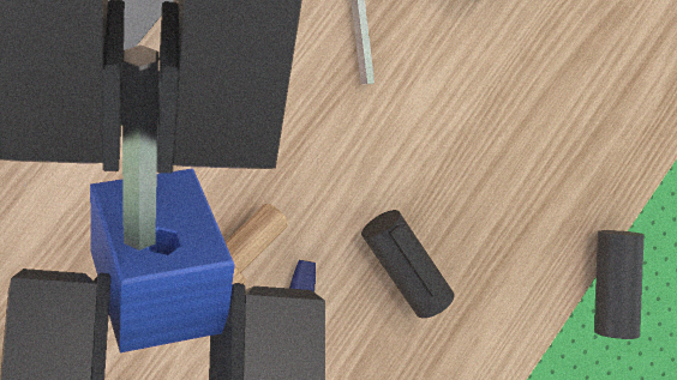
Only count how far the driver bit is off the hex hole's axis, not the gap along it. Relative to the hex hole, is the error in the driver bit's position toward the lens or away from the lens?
Toward the lens
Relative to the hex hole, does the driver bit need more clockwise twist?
No.
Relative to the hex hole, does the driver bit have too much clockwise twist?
Yes.
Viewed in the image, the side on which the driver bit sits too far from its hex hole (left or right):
Left
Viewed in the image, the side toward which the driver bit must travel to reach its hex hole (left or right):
Right
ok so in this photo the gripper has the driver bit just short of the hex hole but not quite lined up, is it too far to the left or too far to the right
too far to the left
